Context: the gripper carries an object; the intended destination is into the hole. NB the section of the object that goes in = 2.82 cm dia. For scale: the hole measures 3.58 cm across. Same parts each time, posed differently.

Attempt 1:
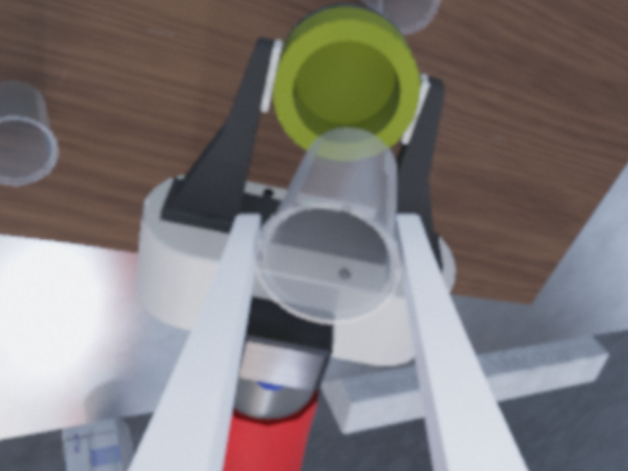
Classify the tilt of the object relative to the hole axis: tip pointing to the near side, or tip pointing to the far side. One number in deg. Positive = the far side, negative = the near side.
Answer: -3.0
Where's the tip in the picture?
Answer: [349, 170]
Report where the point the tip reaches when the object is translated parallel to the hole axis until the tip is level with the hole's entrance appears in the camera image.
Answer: [347, 135]

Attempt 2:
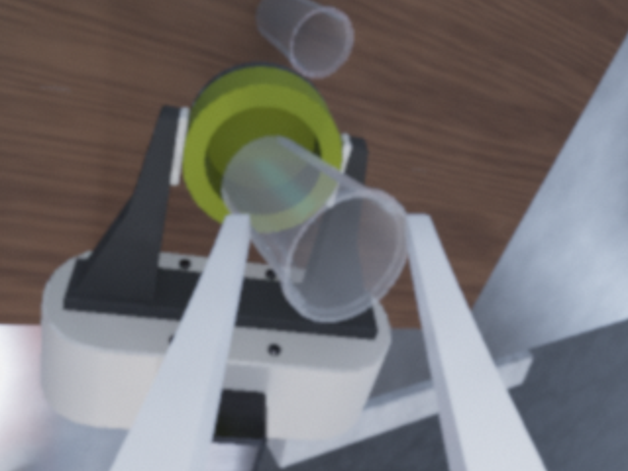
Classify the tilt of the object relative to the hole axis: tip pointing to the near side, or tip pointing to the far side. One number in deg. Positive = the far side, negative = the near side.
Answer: -3.8
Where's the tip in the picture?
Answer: [266, 180]
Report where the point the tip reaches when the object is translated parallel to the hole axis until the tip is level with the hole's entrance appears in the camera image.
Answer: [265, 173]

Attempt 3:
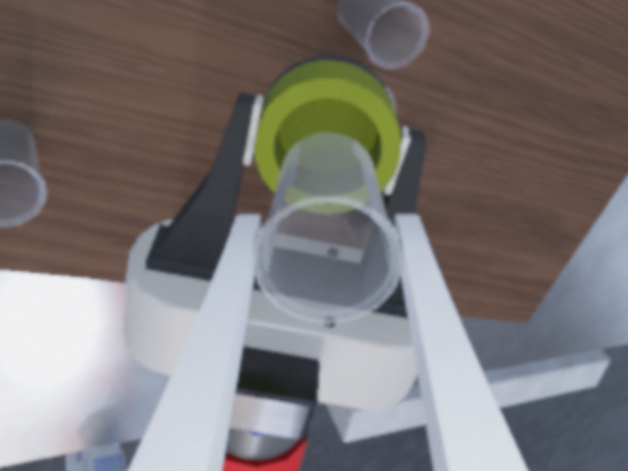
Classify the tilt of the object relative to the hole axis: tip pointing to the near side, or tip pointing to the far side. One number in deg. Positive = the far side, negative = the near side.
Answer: 0.0
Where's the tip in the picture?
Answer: [327, 175]
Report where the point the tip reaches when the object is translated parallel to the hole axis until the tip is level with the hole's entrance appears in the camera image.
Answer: [327, 149]

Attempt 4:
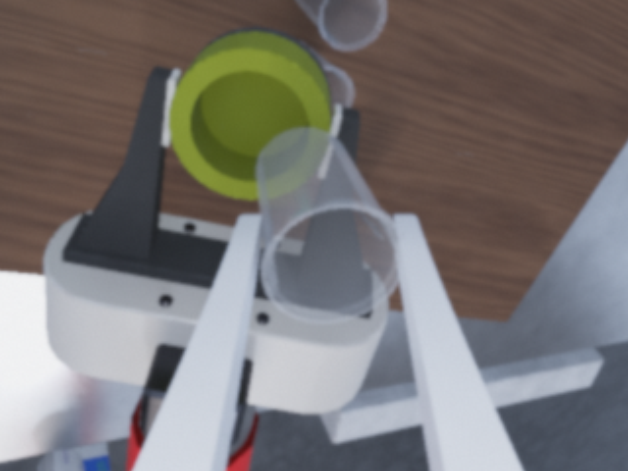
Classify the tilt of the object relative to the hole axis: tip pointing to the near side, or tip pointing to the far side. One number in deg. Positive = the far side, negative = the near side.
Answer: -2.2
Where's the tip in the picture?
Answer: [302, 169]
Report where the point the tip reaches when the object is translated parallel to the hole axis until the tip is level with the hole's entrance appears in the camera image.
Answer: [303, 163]

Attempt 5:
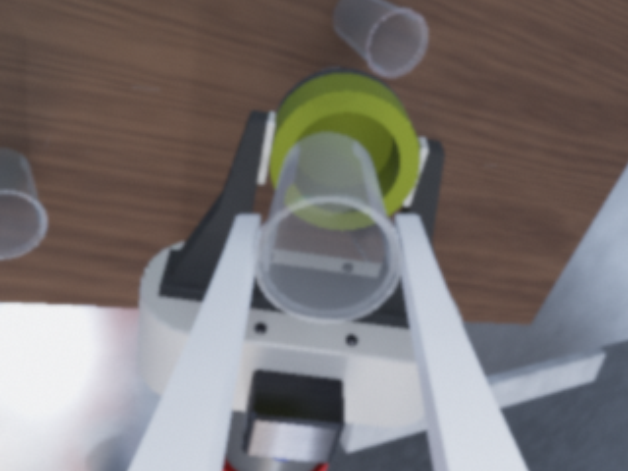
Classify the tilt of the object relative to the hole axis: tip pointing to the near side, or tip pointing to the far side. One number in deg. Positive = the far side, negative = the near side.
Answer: -0.4
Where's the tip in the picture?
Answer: [327, 175]
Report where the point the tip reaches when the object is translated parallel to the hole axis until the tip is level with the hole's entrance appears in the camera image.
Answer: [326, 159]

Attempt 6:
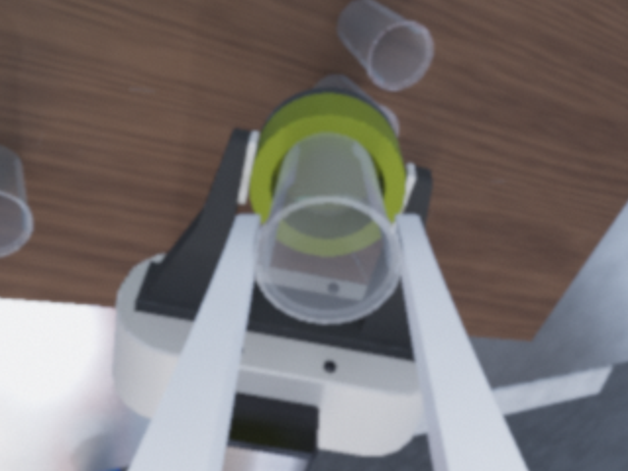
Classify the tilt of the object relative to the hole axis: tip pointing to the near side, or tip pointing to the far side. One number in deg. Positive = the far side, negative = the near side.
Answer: 0.0
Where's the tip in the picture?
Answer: [327, 175]
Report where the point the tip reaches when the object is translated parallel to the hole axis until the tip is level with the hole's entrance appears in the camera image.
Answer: [327, 173]

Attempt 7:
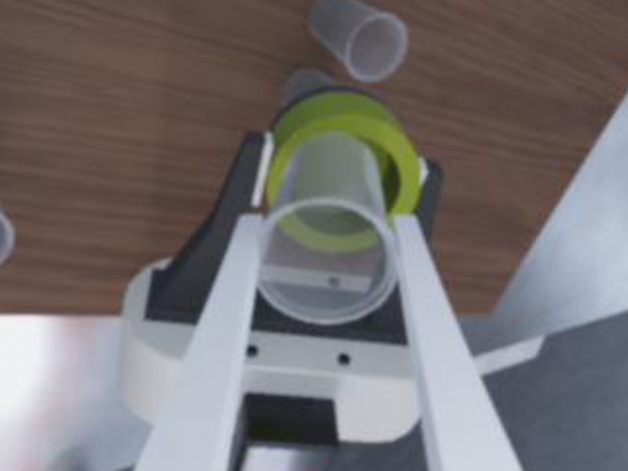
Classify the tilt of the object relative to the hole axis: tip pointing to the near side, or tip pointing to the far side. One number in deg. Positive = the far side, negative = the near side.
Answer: 2.9
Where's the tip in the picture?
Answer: [331, 174]
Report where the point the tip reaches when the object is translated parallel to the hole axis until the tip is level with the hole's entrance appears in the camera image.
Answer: [330, 169]

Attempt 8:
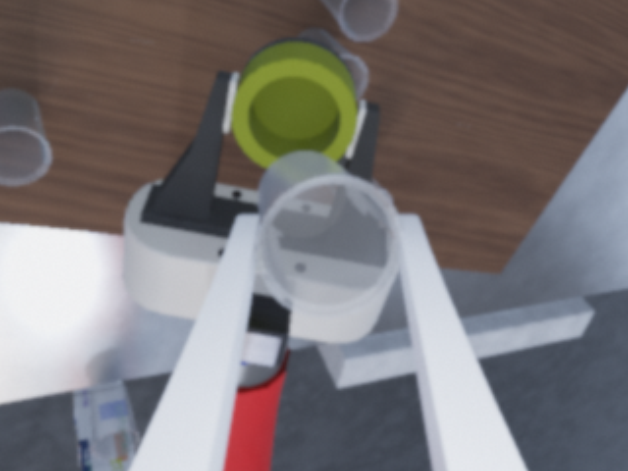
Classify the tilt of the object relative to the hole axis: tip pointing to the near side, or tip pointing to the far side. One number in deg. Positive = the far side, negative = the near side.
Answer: 16.9
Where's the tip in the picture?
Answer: [303, 196]
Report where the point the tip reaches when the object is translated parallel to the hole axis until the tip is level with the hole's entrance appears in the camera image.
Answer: [308, 116]
